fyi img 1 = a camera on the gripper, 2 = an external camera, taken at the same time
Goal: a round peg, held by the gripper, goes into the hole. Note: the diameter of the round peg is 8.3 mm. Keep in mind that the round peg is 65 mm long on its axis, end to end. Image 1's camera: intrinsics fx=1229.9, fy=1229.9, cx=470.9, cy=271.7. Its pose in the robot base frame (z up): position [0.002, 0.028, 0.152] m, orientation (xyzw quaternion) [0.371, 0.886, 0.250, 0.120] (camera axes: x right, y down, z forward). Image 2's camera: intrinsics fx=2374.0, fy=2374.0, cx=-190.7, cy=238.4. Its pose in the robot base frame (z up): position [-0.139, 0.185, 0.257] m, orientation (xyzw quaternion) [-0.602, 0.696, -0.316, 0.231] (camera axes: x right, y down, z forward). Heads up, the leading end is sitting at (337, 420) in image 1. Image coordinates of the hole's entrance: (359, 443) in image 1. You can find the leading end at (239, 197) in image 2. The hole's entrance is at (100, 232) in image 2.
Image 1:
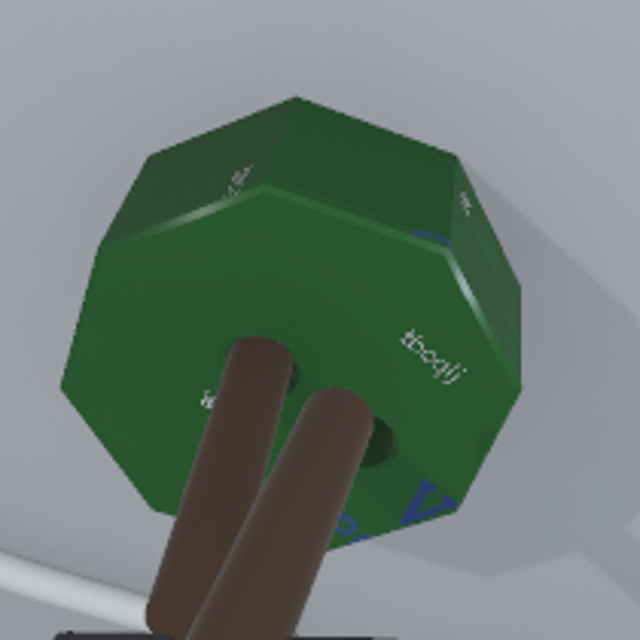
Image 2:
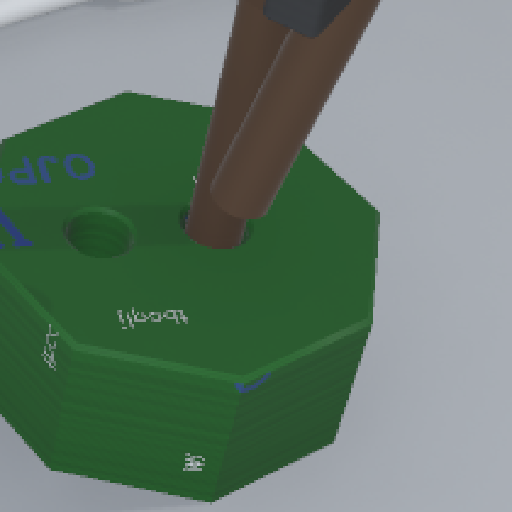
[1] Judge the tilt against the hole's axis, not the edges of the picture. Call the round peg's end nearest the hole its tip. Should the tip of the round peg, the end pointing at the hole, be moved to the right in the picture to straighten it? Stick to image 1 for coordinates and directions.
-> No
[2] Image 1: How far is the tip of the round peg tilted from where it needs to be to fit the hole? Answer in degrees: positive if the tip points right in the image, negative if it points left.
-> +7°
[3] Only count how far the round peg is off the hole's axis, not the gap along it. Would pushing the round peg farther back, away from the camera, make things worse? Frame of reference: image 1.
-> No
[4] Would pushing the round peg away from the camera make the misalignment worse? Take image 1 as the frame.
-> No
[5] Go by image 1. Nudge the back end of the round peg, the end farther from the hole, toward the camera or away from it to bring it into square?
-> Away from it
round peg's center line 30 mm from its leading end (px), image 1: (264, 584)
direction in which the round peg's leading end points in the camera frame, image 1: [0.12, -0.39, 0.91]
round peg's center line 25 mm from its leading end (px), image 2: (311, 59)
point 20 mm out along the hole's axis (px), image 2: (121, 126)
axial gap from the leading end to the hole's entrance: 18.5 mm
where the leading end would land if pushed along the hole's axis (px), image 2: (214, 294)
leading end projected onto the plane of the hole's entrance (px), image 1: (355, 326)
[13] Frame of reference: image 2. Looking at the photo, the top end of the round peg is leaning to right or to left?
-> right
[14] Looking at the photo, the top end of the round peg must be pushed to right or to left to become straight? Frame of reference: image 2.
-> left
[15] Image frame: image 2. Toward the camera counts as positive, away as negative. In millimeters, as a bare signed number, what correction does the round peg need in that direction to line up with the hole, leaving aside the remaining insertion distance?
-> -7.3
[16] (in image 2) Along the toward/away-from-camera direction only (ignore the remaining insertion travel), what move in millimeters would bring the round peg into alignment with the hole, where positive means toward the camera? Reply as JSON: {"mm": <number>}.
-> {"mm": -7.3}
